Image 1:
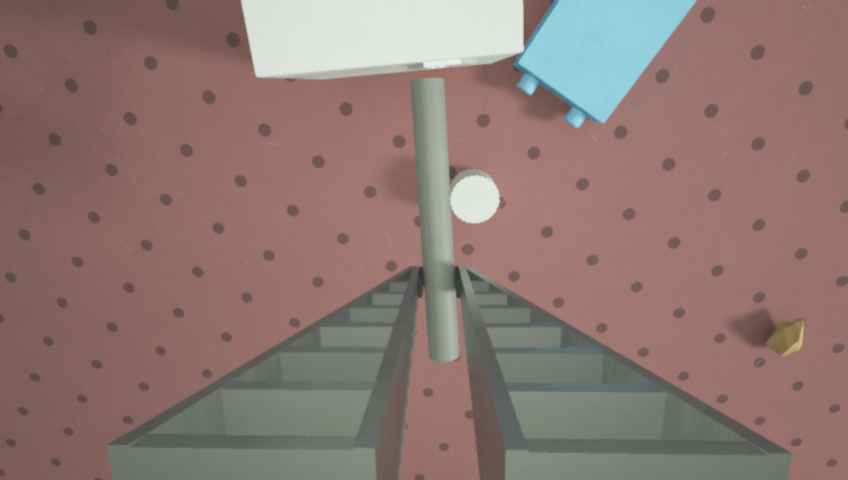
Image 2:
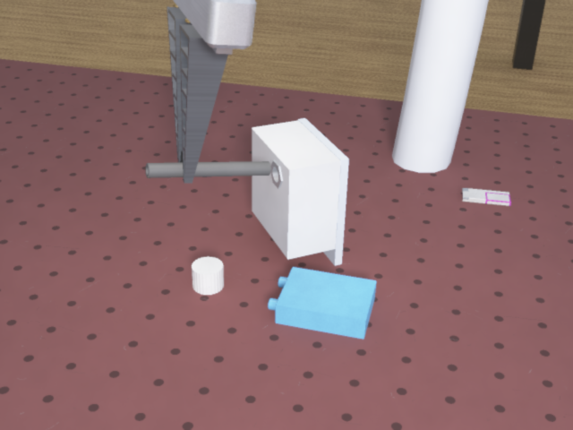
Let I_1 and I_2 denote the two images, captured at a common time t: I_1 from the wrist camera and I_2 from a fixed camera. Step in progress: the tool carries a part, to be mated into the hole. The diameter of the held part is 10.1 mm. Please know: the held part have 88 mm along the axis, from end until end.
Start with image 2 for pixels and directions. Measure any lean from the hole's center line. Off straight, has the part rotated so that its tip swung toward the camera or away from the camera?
Away from the camera
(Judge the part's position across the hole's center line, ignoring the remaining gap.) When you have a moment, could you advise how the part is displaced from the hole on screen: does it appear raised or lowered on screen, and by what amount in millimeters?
Raised, 5 mm
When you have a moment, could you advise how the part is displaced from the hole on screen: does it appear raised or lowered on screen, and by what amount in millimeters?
Raised, 5 mm
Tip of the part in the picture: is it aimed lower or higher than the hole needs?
lower
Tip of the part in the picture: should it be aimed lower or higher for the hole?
higher
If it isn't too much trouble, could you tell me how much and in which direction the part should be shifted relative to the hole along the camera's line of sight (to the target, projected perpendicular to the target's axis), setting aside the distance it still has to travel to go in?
3 mm toward the camera
